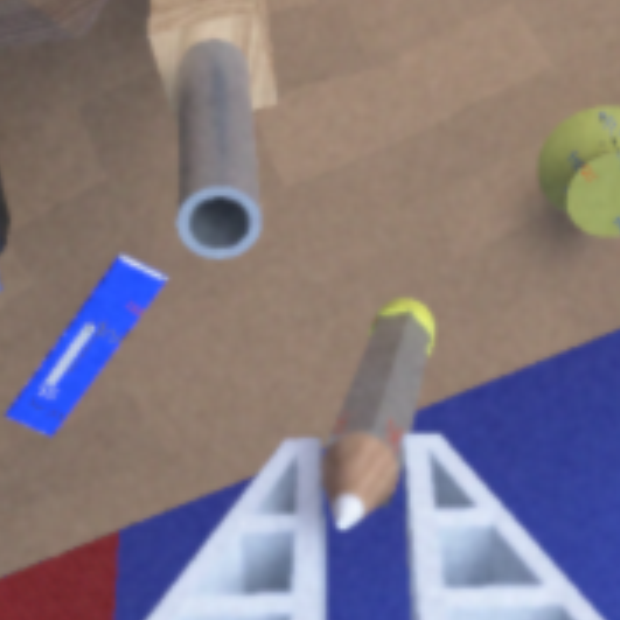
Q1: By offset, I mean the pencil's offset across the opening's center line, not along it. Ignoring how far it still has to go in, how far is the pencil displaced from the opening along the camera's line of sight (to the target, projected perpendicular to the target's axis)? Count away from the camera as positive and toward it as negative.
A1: -1.6 mm
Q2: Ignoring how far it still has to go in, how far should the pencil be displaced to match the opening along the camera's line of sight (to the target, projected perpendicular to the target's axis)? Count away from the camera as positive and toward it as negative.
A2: +1.6 mm
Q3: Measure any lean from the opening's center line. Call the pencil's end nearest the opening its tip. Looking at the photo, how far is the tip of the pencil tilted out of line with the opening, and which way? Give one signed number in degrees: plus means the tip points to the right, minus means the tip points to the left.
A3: 8°
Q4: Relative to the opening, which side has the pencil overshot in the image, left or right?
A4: Right
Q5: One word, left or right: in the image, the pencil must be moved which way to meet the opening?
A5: left
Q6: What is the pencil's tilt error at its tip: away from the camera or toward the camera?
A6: The tip is off by 26° away from the camera.
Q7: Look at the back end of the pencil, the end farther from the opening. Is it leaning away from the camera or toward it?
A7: Toward it
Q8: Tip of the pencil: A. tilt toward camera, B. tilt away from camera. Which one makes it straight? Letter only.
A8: A
